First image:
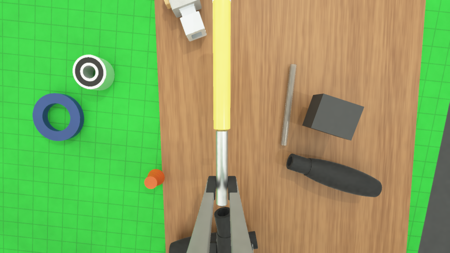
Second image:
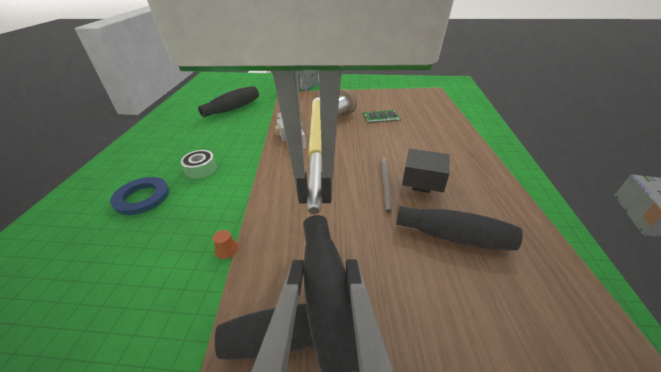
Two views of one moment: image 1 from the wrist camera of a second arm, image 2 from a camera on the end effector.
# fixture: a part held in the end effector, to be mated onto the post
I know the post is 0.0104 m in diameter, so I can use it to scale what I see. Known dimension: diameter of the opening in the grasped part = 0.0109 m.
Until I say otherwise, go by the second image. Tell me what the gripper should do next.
Swing the part's rear end 10 deg left and 4 deg toward the camera, pivoting on its leading end. Move the part 1 mm left and 3 mm toward the camera. Then slide it straight on.

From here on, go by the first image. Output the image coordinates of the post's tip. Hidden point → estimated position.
(222, 204)

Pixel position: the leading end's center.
(223, 212)

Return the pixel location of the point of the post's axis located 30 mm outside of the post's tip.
(222, 236)

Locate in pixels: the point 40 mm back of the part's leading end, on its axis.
(230, 250)

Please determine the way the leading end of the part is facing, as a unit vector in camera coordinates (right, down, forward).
[-0.17, -0.97, -0.20]

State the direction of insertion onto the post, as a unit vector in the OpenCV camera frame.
[0.00, -0.99, -0.12]

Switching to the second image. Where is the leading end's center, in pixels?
(315, 222)

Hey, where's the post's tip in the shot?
(313, 210)

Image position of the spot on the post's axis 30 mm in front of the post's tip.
(312, 245)

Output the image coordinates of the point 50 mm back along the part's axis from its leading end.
(327, 291)

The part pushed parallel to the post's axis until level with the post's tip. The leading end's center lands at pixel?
(315, 213)

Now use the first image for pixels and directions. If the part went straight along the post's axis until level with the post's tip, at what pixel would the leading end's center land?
(223, 203)

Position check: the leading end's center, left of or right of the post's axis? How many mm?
right, 1 mm

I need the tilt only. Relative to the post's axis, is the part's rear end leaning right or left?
right

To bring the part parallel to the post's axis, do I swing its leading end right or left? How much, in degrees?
right, 10 deg
